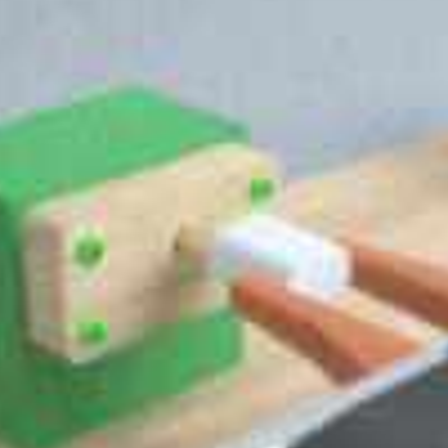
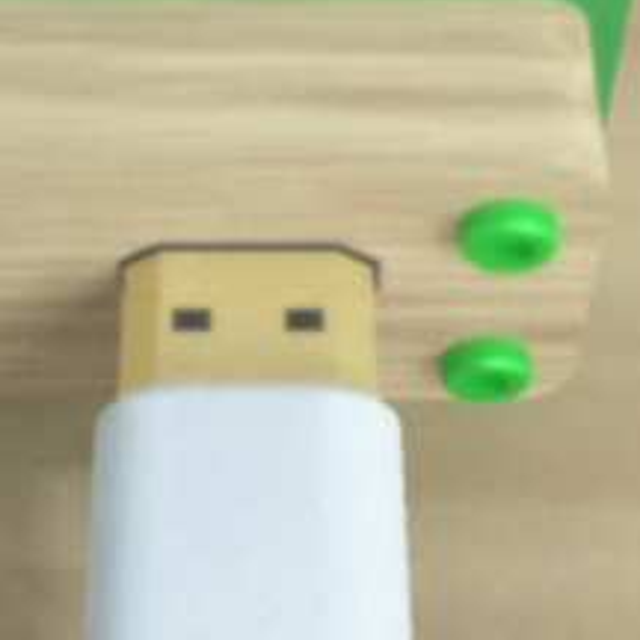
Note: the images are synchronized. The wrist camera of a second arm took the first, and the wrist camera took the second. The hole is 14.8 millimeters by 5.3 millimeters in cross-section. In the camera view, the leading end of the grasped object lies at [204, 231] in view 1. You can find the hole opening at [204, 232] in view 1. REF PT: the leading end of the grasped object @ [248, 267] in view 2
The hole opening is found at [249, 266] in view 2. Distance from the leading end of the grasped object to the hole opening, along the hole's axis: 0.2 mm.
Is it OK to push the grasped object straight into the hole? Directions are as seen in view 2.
Yes. It's lined up and straight, so push it straight in.
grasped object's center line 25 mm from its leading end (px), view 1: [299, 273]
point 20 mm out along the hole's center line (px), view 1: [278, 265]
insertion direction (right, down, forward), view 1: [-0.67, -0.42, 0.61]
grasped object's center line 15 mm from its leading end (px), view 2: [247, 539]
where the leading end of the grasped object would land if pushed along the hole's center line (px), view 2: [248, 264]
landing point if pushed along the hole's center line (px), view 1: [204, 231]
